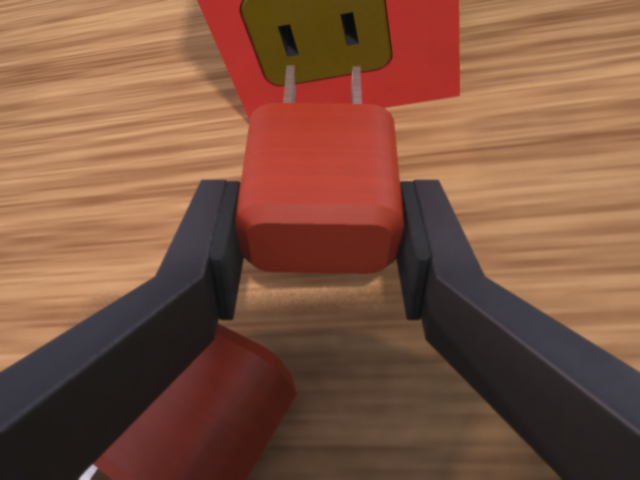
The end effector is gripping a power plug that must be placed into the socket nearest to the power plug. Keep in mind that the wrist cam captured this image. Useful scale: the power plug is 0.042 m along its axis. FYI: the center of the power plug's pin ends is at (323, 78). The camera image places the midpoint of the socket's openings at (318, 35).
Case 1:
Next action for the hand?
Tilt the power plug's tail end 2.2° further from the camera, pivoting on its tip. Turn it 12.4° anticlockwise, as seen from its tail end. Move the power plug 1 mm to the left and 3 mm nearer to the camera. Then guide it straight in.
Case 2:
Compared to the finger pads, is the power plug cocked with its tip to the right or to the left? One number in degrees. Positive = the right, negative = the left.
1.1
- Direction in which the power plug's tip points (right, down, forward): [0.02, -0.80, 0.60]
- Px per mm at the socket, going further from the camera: 4.3
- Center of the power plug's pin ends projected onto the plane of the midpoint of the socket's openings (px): (323, 49)
